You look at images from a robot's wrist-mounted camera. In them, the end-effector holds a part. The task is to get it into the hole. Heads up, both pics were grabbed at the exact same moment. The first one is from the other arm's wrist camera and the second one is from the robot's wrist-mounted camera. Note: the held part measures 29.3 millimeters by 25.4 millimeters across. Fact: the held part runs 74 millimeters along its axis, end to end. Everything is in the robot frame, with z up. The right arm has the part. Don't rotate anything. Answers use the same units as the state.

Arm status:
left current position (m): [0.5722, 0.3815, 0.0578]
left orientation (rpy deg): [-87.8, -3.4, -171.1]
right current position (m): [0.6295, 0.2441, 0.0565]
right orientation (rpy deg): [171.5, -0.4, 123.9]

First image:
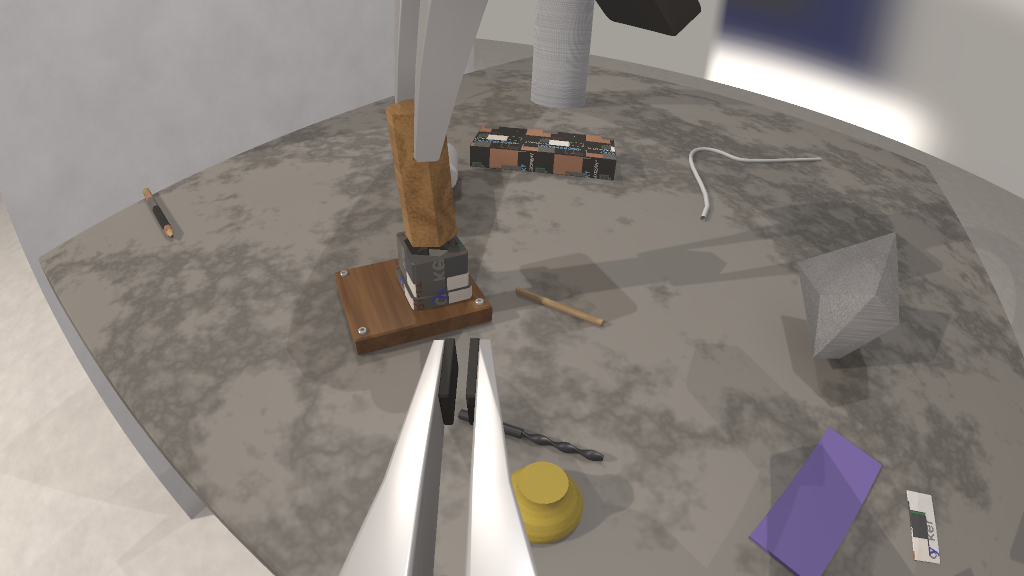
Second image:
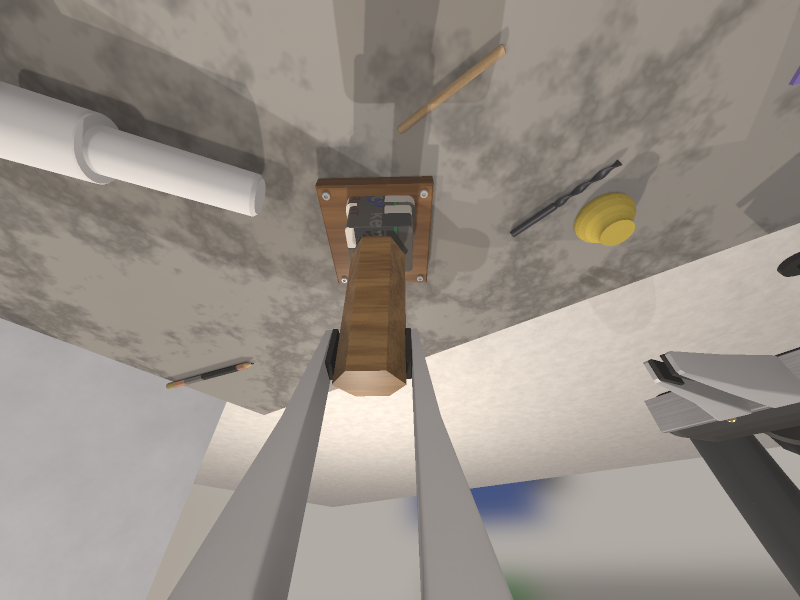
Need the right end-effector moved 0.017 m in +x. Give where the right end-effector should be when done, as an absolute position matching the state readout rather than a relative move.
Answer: [0.6465, 0.2441, 0.0565]

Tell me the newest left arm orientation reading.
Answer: [-87.8, -3.4, -171.1]
